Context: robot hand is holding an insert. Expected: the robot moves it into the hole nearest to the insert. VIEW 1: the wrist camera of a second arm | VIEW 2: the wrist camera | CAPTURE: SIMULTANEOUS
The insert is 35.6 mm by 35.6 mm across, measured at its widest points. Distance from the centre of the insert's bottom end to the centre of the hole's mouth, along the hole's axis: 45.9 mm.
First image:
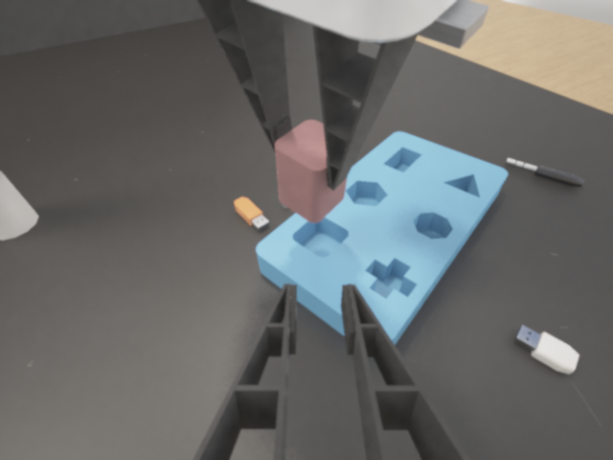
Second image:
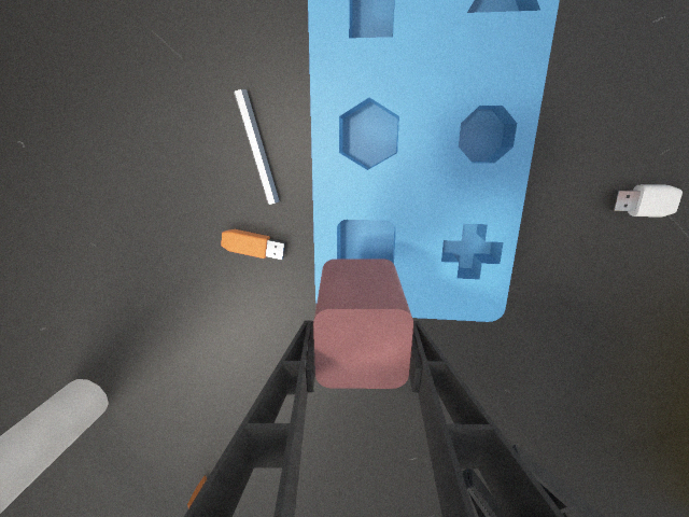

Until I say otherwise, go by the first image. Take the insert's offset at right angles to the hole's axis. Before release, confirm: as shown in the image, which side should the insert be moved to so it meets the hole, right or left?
Right
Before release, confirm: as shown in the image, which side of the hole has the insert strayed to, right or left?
Left
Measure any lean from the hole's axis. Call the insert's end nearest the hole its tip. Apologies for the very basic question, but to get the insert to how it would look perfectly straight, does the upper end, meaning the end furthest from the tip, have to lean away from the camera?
Yes
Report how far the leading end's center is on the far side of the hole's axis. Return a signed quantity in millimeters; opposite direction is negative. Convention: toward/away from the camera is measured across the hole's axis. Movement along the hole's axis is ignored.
-6.1
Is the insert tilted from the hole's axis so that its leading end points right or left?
left
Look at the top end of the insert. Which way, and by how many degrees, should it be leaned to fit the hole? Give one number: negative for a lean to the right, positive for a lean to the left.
+2°
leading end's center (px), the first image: [311, 197]
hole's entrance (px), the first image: [320, 235]
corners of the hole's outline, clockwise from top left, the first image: [288, 237], [317, 212], [352, 232], [324, 260]
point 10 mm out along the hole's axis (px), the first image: [320, 226]
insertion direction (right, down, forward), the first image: [0.03, 0.69, 0.72]
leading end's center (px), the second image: [358, 292]
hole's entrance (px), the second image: [365, 248]
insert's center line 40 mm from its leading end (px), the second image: [362, 340]
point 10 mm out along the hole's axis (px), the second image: [364, 253]
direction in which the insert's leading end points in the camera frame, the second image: [0.00, -0.38, 0.93]
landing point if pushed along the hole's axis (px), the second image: [363, 261]
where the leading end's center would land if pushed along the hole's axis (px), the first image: [312, 240]
